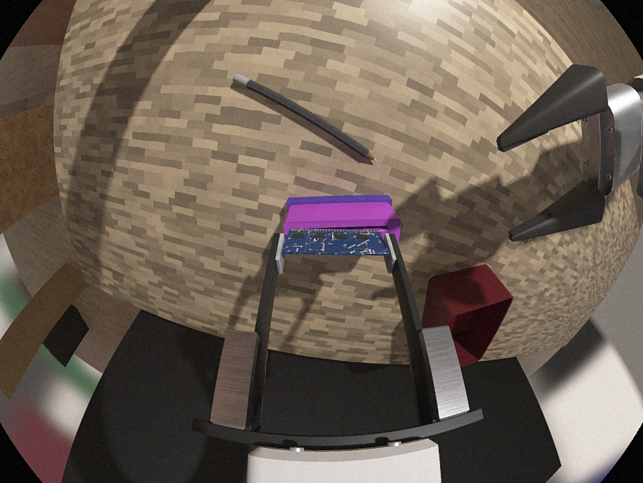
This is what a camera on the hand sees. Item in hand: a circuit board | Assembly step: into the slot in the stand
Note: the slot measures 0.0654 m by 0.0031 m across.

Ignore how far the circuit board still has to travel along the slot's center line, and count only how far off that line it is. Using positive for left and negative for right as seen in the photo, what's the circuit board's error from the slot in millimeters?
+8 mm
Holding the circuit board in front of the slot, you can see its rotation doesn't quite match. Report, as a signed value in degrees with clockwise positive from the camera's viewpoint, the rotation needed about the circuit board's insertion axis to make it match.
-2 degrees
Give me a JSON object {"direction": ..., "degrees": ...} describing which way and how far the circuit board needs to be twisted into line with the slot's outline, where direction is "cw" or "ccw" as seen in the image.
{"direction": "ccw", "degrees": 2}
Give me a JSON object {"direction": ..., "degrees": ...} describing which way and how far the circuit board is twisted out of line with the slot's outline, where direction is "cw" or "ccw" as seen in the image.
{"direction": "cw", "degrees": 2}
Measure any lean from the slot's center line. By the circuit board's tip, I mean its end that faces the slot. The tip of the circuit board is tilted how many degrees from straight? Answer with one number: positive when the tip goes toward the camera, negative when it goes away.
-3°
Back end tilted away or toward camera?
toward
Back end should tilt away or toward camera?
away
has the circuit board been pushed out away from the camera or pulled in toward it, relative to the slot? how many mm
pulled in toward the camera, 5 mm
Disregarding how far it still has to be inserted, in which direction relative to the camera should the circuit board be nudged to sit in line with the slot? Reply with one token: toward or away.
away
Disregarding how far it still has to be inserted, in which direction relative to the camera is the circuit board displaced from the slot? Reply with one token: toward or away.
toward
